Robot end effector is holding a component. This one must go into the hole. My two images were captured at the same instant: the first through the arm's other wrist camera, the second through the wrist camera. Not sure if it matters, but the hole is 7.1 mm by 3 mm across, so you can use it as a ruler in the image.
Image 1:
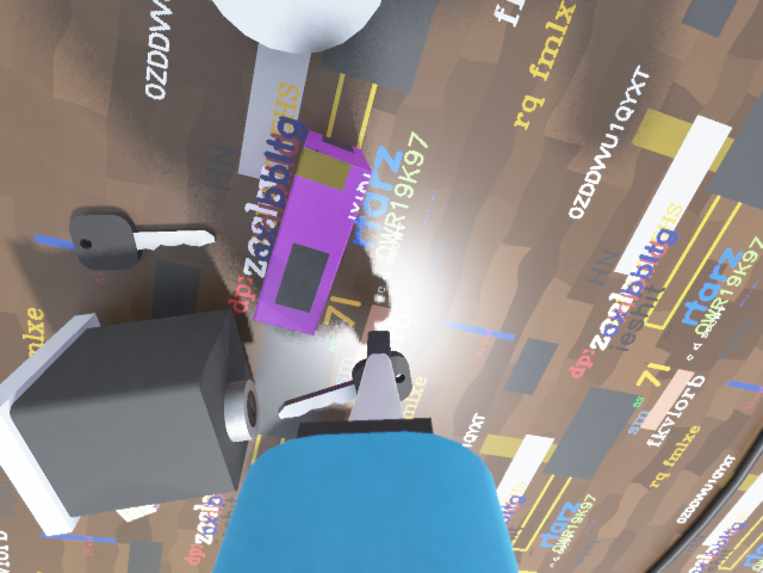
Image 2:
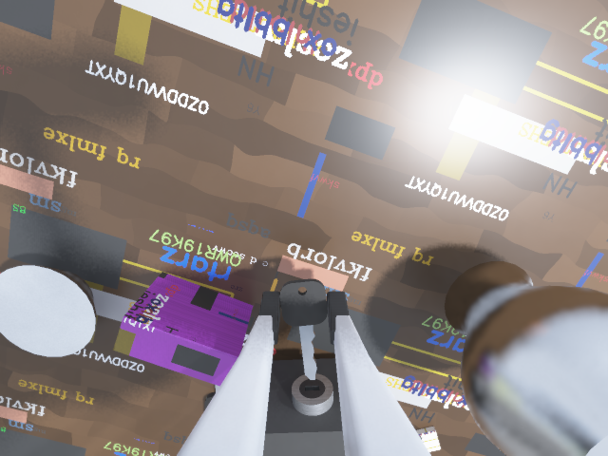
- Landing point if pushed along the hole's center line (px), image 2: (313, 394)
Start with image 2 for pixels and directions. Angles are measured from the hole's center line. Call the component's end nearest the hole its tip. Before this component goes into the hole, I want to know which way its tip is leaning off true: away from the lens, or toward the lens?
Toward the lens
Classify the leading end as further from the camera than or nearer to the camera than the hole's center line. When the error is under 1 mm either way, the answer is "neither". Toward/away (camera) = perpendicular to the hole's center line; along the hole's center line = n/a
Nearer
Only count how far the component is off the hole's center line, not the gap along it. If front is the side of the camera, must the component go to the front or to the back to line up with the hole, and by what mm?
To the back, 4.1 mm.
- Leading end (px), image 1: (279, 413)
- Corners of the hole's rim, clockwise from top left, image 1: (250, 398), (254, 413), (253, 419), (249, 403)
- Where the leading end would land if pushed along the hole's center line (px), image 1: (250, 418)
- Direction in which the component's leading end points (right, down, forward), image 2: [0.11, 0.98, 0.16]
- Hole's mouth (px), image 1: (252, 408)
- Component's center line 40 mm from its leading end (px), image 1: (387, 379)
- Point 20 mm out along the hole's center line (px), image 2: (310, 354)
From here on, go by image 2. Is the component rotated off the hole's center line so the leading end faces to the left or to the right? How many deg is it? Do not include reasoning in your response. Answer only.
Right, 4 degrees
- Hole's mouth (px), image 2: (312, 388)
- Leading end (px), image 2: (312, 378)
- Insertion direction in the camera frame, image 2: [0.04, 0.94, 0.33]
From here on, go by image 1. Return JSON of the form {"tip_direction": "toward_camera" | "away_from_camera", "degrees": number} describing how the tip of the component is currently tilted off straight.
{"tip_direction": "toward_camera", "degrees": 5}
